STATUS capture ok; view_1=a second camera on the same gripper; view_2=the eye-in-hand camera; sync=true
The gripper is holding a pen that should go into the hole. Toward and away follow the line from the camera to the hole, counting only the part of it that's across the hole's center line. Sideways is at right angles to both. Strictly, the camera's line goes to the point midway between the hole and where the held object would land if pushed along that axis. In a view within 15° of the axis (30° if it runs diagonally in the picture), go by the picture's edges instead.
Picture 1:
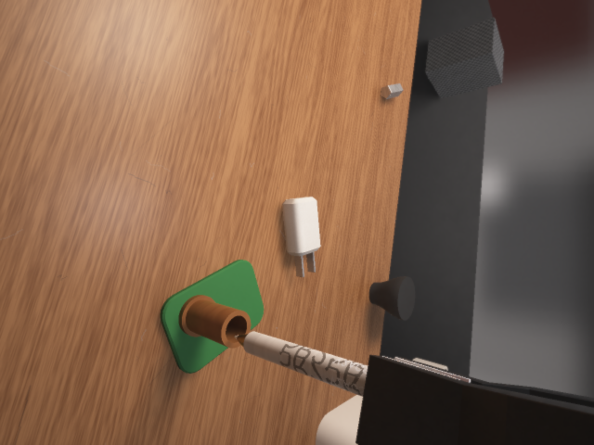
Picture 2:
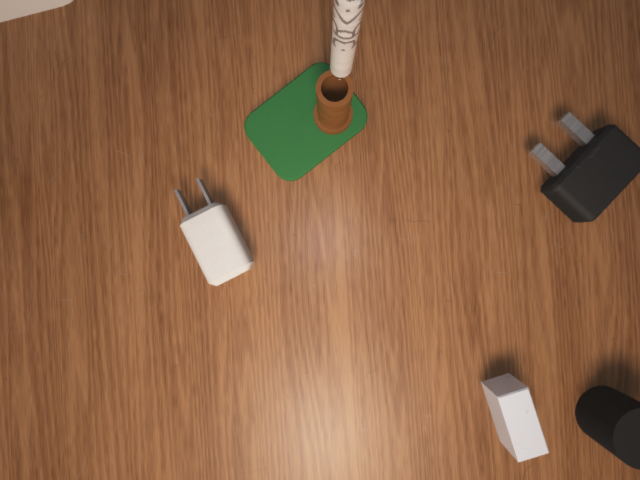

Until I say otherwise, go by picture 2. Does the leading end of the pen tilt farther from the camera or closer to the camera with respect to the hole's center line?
Farther
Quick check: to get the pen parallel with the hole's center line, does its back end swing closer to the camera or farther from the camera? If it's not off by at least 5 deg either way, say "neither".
neither
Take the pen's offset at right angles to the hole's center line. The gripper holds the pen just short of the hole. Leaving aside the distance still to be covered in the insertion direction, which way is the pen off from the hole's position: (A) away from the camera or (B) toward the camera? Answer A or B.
A
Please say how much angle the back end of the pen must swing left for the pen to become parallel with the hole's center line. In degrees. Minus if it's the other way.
1
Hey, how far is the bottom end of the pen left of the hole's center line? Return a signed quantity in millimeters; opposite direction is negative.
-2
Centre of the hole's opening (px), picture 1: [236, 329]
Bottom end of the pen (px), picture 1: [235, 336]
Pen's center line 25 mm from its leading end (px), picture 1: [274, 350]
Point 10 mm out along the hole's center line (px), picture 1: [251, 334]
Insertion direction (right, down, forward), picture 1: [-0.75, 0.00, 0.66]
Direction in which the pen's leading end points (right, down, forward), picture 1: [-0.75, 0.03, 0.66]
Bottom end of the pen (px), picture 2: [339, 78]
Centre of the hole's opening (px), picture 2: [334, 88]
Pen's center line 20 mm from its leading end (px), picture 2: [342, 55]
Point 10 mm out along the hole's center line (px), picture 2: [335, 77]
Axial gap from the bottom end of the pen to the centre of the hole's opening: 3 mm
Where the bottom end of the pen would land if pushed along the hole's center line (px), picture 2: [339, 81]
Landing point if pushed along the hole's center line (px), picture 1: [231, 335]
